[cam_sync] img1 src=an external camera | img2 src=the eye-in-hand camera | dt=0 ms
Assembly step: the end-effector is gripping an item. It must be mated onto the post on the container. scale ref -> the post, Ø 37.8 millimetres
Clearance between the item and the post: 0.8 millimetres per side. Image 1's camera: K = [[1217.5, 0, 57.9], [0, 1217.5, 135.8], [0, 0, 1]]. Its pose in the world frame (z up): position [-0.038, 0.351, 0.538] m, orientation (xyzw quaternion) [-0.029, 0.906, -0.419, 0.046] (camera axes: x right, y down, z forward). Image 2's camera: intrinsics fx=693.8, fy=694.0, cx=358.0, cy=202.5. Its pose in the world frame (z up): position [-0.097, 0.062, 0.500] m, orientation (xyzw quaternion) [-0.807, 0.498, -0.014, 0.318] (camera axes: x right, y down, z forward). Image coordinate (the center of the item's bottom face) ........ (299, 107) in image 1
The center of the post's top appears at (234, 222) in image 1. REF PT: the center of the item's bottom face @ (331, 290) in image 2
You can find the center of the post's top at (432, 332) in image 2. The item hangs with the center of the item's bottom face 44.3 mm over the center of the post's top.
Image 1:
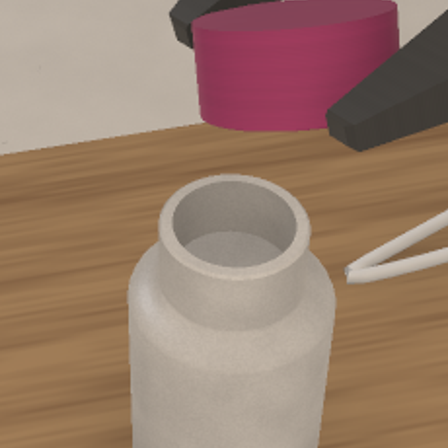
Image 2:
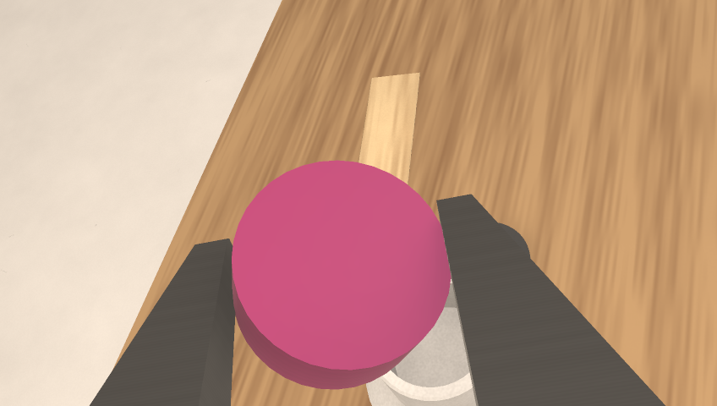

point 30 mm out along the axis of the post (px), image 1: (238, 131)
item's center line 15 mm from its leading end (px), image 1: (294, 40)
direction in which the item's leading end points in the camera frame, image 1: [0.12, 0.97, 0.22]
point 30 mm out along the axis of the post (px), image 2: (406, 285)
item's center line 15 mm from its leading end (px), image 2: (340, 268)
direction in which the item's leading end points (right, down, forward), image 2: [-0.16, 0.42, 0.90]
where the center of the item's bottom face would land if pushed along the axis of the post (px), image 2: (383, 358)
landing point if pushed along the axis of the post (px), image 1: (287, 249)
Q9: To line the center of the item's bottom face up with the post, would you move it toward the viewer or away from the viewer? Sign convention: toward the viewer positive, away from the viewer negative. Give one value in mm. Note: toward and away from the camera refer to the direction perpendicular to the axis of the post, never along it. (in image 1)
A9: -7.7
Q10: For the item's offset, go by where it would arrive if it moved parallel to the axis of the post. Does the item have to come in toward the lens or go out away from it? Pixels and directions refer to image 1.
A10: out
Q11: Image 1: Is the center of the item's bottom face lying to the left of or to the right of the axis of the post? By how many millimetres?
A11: right, 13.4 mm
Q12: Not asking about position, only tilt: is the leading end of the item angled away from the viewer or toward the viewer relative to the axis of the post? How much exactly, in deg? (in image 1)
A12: toward, 26 degrees
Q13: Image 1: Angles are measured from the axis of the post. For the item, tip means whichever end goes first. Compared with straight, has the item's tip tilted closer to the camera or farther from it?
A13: Closer to the camera.
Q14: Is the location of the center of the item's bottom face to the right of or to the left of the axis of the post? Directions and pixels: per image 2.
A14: left
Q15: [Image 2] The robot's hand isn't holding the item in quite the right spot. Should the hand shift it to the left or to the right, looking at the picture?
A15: It should shift it to the right.
